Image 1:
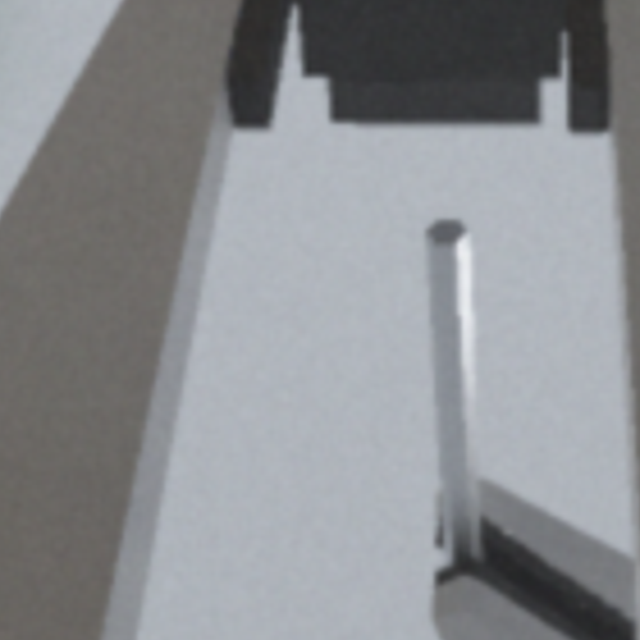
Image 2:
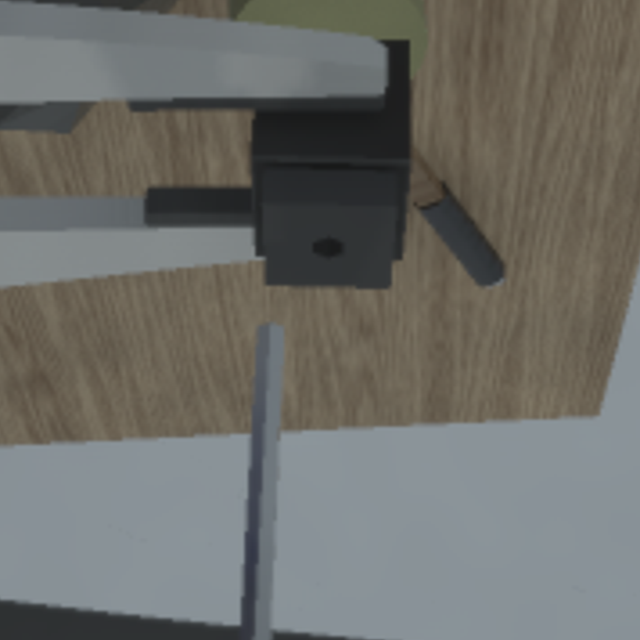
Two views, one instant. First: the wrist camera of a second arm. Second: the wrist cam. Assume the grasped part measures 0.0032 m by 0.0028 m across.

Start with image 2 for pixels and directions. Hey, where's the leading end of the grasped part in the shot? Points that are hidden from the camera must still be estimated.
[271, 329]

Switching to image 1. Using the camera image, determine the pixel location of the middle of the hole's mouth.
[439, 65]

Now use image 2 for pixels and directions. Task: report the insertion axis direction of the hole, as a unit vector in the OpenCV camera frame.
[0.03, -0.87, 0.49]

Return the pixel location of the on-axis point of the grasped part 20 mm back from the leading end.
[262, 500]

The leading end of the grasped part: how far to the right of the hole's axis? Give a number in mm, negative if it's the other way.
-5.8

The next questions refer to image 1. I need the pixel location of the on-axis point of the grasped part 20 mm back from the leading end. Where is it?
[455, 405]

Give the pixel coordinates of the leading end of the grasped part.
[447, 229]

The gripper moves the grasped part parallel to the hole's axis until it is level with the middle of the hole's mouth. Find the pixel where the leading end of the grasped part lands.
[442, 113]

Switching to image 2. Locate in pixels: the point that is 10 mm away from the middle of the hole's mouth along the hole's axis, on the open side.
[326, 323]

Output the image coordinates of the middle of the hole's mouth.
[328, 247]

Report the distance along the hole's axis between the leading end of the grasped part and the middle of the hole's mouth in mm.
11.3 mm

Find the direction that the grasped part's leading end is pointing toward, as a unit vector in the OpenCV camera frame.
[0.03, -0.87, 0.50]

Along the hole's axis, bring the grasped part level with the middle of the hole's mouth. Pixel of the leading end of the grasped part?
[276, 243]

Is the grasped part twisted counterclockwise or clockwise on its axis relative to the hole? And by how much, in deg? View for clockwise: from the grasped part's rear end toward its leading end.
Can't tell exactly from this view: probably between 15° clockwise and 13° counterclockwise. A closer look or another angle would help.

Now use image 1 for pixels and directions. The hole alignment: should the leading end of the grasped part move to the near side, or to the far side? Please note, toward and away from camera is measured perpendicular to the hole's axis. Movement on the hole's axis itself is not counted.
far side

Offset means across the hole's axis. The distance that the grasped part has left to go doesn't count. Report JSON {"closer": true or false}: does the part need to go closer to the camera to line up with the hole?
{"closer": false}
